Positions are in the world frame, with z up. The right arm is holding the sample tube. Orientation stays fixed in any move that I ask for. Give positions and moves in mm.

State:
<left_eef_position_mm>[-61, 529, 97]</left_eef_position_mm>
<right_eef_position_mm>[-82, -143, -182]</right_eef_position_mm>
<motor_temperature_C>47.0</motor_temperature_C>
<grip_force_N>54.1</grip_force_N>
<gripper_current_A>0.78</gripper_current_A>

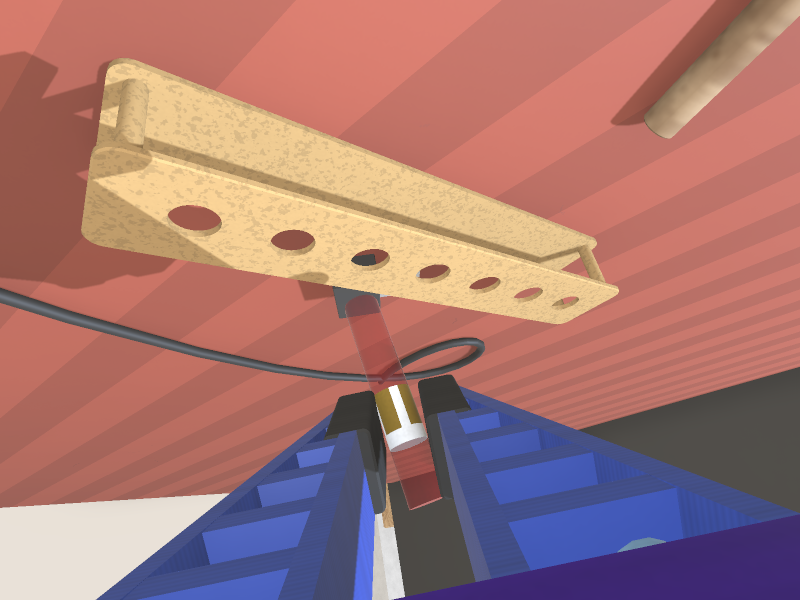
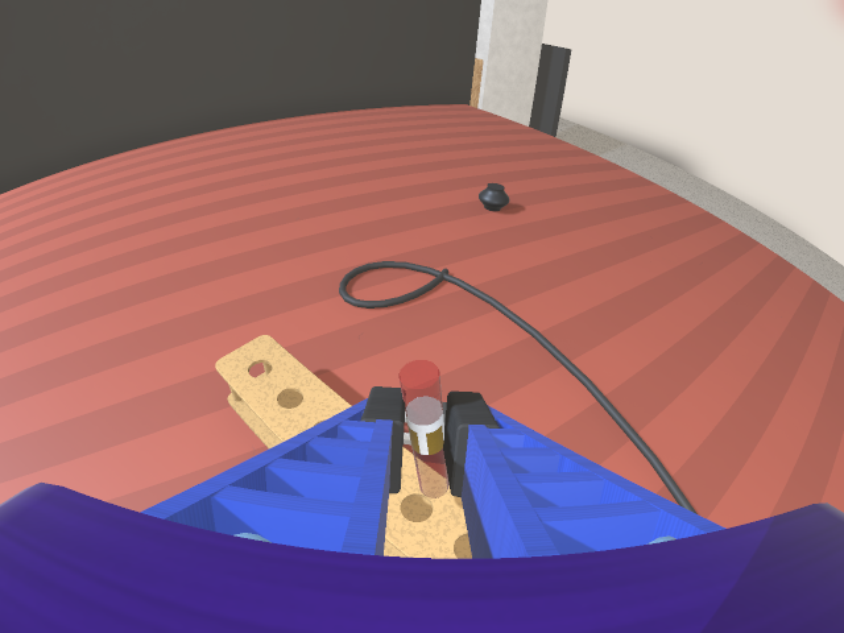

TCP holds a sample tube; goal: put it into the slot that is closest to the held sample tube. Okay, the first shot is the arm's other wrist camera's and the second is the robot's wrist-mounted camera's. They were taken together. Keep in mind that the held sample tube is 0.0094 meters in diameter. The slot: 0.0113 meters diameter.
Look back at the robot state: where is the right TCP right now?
[-82, -143, -182]
